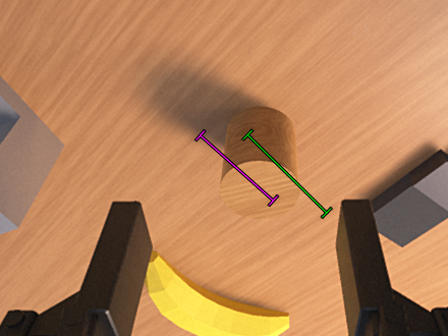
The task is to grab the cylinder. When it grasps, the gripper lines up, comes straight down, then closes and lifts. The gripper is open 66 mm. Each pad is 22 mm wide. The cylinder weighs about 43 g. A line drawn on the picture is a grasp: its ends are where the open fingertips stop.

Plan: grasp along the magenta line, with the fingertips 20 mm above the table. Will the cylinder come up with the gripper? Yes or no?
Yes
